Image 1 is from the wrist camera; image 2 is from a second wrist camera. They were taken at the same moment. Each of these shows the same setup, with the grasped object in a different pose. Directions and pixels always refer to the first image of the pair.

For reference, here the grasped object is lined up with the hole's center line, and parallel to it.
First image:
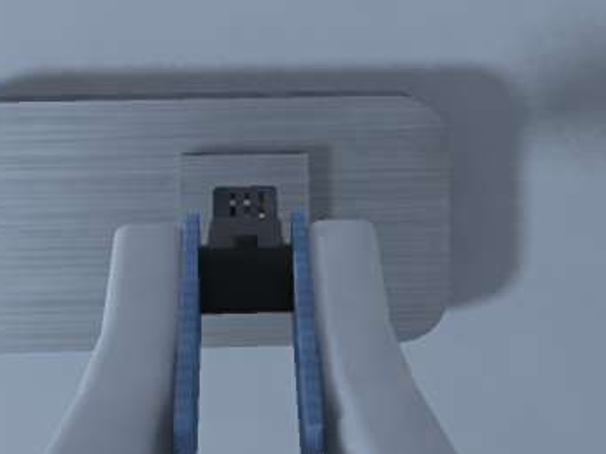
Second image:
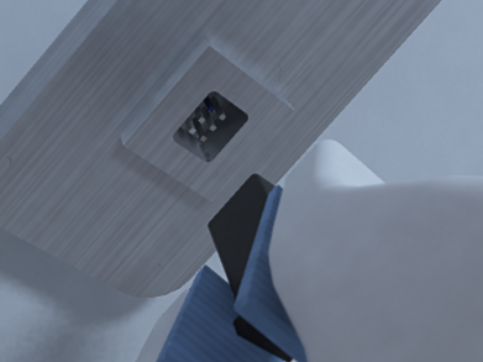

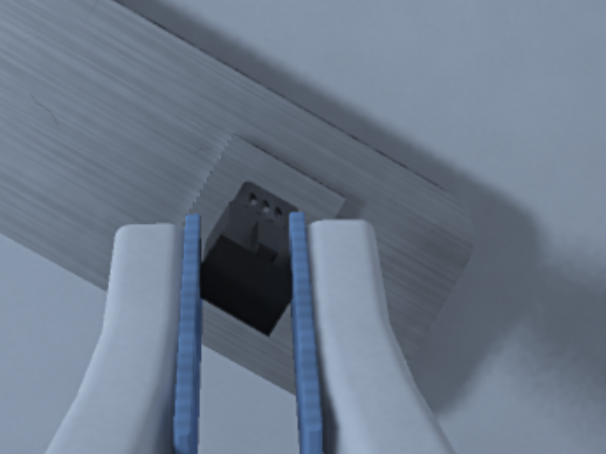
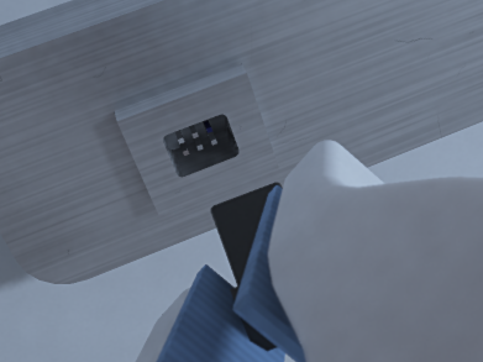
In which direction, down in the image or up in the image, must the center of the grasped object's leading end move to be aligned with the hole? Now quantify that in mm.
0.6 mm down

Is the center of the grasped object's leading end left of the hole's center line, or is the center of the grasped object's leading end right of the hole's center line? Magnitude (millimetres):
2.3 mm left

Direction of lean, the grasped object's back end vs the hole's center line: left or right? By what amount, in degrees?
2° left
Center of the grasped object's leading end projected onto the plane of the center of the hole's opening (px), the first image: [244, 212]

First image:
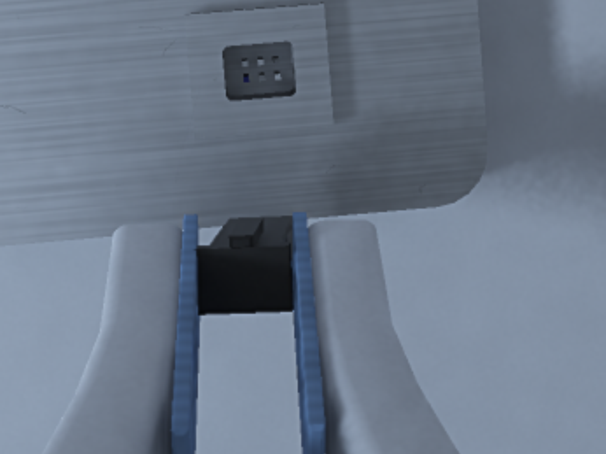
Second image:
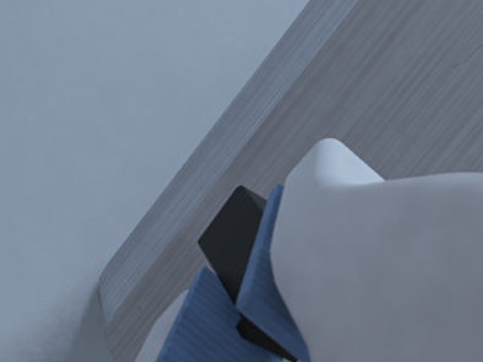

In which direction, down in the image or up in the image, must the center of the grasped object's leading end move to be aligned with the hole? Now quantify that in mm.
20.0 mm up

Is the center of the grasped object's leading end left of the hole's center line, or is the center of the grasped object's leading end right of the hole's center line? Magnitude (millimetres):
0.3 mm right

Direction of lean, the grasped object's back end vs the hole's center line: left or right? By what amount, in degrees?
7° left
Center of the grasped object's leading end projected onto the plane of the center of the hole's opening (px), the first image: [261, 229]
